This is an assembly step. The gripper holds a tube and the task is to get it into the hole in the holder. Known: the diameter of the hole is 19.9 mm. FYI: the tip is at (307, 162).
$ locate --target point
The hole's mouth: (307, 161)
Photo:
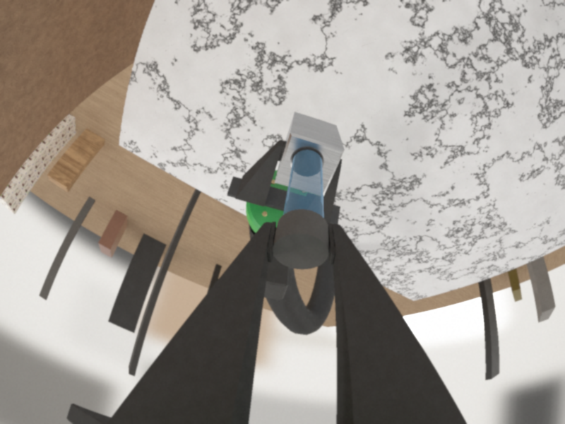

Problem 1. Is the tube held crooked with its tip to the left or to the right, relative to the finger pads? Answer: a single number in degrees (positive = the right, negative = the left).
2
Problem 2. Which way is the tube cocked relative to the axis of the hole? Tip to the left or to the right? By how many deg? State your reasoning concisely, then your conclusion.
Tip at (307, 162)
50 mm back along its center line: (303, 216)
If it were straight, that would be at (306, 212)
The difference has a component of 2.6 px to the left
At about 2.19 px/mm, that's 2.6 / 2.19 = 1.2 mm
Its rear end leans asin(1.2 / 50) = 1° that way, so its tip points to the right
=> Right, 1°
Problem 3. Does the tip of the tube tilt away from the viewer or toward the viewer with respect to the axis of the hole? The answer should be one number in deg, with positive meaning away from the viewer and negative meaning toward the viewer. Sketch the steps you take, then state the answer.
If it were straight, the tube would be seen about 27° from end-on
It's seen about 29° from end-on
Its rear end leans 29 - 27 = 2° away from the viewer, so its tip points toward the viewer
=> -2
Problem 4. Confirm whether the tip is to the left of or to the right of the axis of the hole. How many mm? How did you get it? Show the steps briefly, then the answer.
Tip at (307, 162), hole at (307, 161)
Gap along the axis ≈ 4.3 mm
Pushed straight in, it lands at (307, 159)
Its miss has a component of 0.4 px to the right
Scale that way ≈ 1.56 px/mm
Offset = 0.4 / 1.56 = 0.3 mm
=> Right, 0.3 mm
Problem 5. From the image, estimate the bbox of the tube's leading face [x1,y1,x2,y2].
[294, 150, 320, 173]
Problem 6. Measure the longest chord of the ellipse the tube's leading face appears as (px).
27 px
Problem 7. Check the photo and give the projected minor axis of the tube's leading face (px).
23 px
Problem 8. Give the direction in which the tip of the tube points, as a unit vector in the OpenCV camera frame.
[0.11, -0.66, 0.74]
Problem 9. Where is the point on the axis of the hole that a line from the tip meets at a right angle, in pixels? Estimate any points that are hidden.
(307, 165)
